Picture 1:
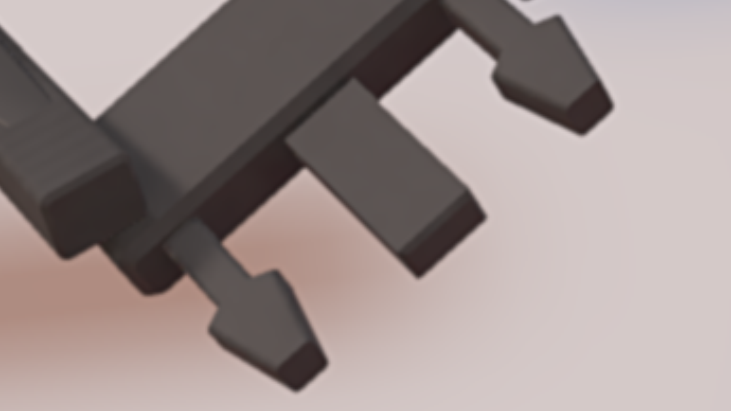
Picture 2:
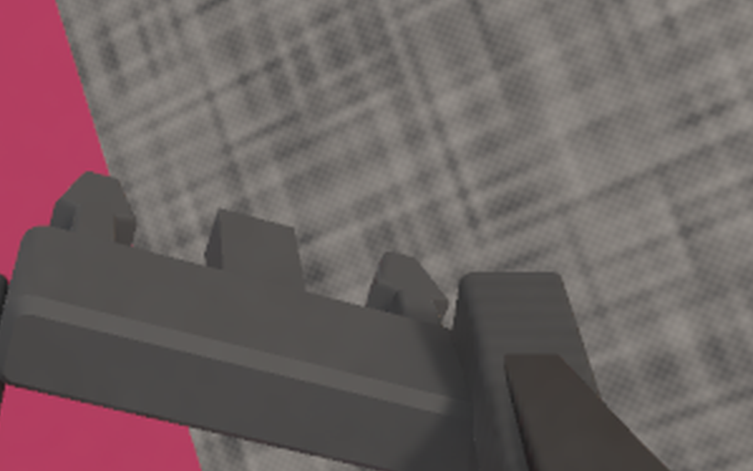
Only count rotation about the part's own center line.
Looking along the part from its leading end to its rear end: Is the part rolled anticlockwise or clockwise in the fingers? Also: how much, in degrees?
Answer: anticlockwise, 17 degrees
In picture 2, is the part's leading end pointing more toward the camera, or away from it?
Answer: away
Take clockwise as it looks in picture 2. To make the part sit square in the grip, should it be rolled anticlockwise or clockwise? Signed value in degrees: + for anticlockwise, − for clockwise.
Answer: 17
